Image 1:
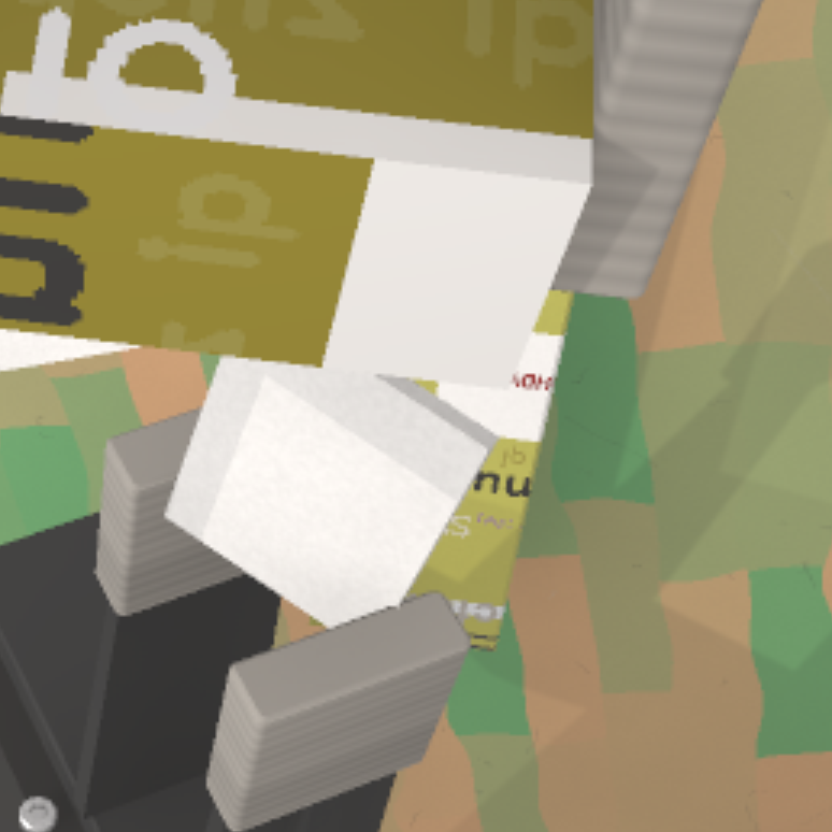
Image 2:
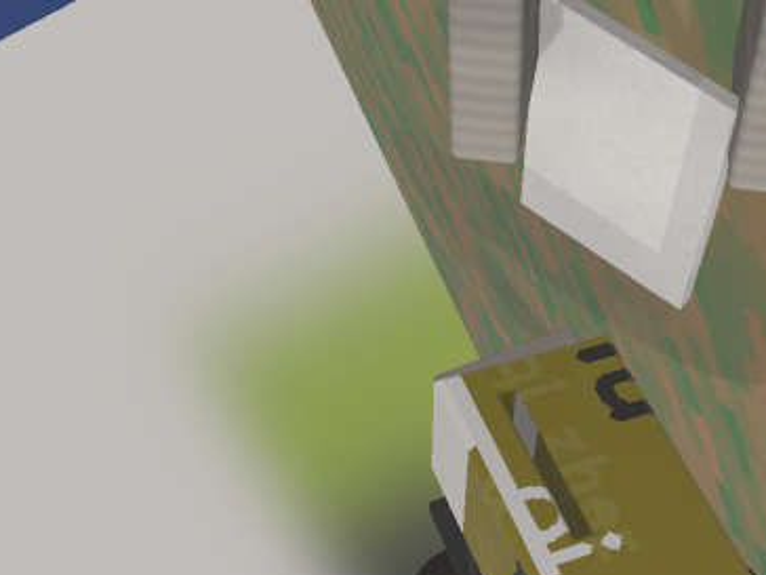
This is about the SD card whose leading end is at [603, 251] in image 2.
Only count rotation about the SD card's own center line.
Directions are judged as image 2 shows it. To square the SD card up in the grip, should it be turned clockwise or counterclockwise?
counterclockwise

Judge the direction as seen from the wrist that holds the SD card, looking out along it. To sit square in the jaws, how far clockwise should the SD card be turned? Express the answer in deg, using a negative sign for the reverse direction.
-31

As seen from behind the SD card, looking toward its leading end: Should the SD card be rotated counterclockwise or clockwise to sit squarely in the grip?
counterclockwise

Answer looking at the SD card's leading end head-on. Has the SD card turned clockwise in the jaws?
no
